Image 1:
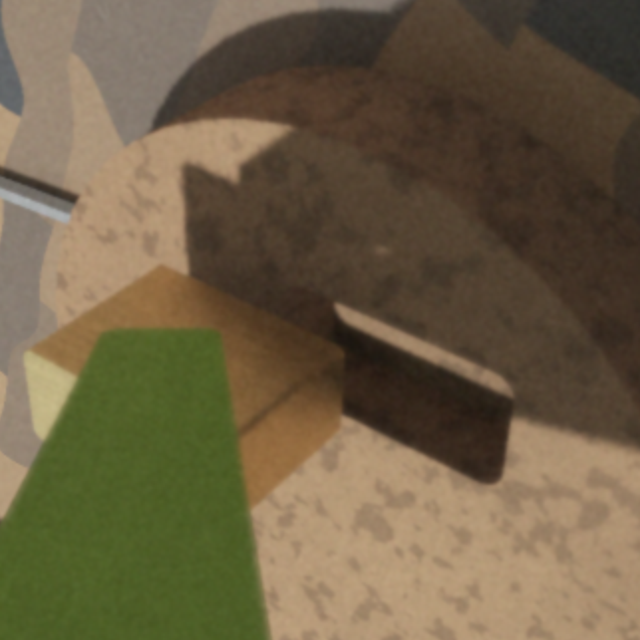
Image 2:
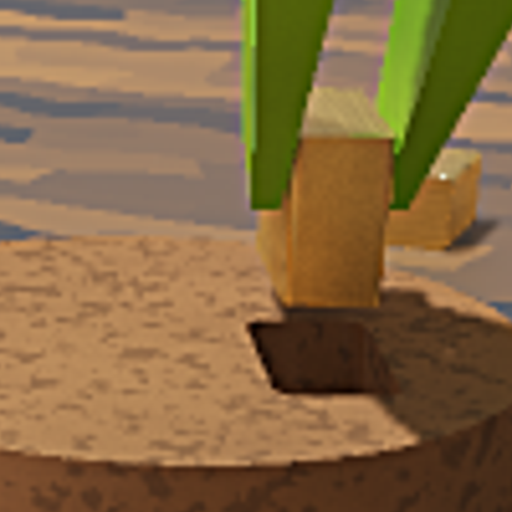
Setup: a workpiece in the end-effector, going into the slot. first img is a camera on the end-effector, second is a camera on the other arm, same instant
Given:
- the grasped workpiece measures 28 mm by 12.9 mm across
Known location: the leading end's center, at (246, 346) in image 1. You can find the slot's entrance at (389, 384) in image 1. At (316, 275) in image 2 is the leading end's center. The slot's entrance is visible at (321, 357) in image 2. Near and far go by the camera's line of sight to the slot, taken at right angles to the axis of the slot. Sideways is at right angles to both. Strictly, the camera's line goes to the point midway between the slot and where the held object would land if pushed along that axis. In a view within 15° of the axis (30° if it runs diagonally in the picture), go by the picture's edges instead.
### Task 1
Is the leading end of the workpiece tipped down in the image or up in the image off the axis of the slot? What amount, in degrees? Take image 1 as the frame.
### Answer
0 degrees
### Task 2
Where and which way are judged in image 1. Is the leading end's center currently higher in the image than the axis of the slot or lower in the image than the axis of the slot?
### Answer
Higher
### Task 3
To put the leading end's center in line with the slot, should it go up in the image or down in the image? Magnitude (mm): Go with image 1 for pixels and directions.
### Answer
Down, 14.2 mm
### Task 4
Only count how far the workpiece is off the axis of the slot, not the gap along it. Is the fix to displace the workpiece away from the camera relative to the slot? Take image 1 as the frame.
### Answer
No
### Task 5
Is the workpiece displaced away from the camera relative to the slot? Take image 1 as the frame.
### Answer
Yes
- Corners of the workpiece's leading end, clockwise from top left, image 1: (157, 261), (345, 347), (340, 435), (162, 345)
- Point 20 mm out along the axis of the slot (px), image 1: (284, 479)
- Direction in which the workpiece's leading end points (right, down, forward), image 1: [0.60, -0.46, 0.65]
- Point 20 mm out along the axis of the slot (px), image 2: (333, 203)
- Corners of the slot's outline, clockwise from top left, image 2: (243, 320), (363, 321), (406, 396), (275, 396)
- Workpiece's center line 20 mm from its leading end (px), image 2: (329, 126)
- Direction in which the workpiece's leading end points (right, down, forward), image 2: [-0.04, 0.89, 0.46]
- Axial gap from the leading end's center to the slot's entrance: 6.0 mm
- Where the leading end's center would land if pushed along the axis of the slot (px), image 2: (312, 319)
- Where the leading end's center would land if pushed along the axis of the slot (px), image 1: (277, 322)
